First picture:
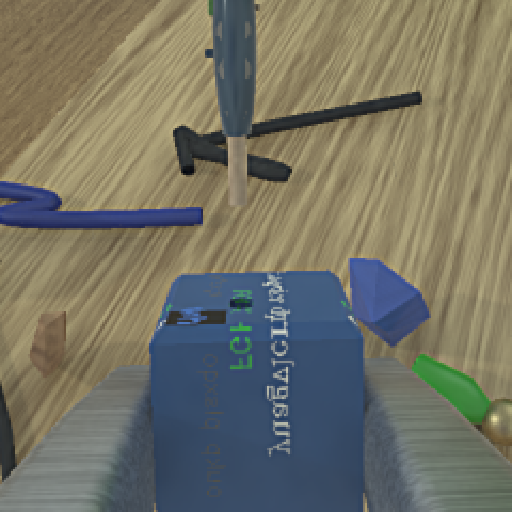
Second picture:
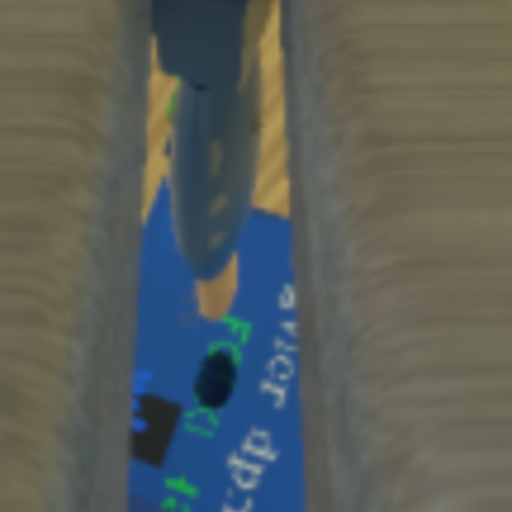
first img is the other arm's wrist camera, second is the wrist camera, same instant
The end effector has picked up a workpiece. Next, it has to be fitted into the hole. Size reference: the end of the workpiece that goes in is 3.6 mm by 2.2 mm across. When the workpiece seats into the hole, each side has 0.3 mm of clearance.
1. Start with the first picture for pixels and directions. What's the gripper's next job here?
It's lined up and straight, so guide it straight in.
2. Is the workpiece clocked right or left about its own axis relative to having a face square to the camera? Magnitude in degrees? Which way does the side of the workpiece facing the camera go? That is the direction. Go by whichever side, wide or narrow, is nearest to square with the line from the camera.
Can't tell exactly from this view: somewhere between 8° left and 25° right. A closer look or another angle would help.
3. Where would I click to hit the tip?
x=238, y=203
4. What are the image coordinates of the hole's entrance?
x=241, y=302
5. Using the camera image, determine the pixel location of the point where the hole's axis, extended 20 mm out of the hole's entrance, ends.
x=237, y=133
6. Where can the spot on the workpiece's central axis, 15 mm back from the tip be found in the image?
x=235, y=72
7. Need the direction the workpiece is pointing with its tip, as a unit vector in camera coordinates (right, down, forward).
[0.02, 0.99, 0.13]
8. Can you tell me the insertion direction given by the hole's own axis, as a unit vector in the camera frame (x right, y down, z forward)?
[0.02, 0.99, 0.13]
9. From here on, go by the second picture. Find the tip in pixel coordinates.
x=217, y=295
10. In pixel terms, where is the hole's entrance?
x=216, y=379
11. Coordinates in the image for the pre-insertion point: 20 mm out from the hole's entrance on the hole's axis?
x=216, y=237
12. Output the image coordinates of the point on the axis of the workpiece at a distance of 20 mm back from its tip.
x=217, y=133
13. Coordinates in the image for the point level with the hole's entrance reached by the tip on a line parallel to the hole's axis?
x=217, y=376
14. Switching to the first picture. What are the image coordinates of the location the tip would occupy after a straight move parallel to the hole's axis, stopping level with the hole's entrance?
x=241, y=302
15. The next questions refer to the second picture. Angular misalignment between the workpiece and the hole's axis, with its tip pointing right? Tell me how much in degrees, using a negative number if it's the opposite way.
0
